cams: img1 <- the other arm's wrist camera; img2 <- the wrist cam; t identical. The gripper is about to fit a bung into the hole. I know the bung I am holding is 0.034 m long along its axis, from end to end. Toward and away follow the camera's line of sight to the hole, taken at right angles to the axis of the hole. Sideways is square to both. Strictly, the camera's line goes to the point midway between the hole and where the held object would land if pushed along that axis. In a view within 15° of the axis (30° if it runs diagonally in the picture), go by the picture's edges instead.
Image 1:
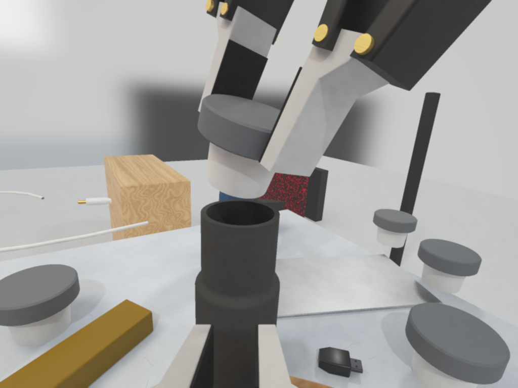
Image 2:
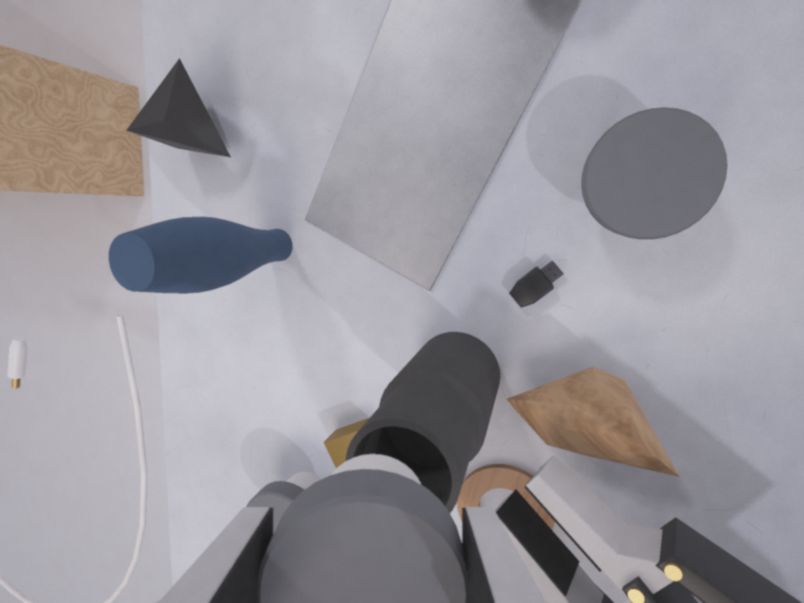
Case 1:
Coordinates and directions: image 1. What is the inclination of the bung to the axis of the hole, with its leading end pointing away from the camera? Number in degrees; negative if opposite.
12.9
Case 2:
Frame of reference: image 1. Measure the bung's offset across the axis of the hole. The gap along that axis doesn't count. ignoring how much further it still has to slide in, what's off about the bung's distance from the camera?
it's too far
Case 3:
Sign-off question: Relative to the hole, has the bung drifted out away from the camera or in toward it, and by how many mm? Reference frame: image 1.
Out away from the camera, 3 mm
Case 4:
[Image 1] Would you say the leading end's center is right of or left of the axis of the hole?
Left
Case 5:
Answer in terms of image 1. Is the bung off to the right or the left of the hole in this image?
The left
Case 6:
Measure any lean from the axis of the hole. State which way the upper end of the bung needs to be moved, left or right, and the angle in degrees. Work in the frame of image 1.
Left, 12.8 degrees
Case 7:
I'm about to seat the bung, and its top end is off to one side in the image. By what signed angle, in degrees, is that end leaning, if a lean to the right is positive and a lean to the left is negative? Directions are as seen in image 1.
12.8°
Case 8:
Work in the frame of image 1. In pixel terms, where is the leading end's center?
[236, 181]
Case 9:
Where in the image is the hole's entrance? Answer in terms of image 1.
[240, 211]
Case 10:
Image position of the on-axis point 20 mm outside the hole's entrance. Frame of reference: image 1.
[242, 171]
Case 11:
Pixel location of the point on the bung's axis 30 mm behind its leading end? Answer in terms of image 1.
[253, 121]
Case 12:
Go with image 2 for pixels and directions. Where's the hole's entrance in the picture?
[400, 475]
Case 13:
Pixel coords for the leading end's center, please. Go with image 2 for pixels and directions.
[373, 502]
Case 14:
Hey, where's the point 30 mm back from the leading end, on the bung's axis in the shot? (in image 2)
[364, 581]
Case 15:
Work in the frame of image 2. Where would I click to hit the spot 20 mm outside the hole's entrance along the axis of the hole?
[378, 515]
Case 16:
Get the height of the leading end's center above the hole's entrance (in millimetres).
15 mm
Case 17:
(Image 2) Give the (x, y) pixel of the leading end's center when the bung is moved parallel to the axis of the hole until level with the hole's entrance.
[390, 474]
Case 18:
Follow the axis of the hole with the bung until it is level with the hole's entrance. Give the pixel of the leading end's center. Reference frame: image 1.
[235, 209]
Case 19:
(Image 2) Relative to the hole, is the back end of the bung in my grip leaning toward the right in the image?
Yes
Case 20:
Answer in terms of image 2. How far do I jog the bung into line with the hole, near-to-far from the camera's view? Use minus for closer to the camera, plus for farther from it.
-2 mm
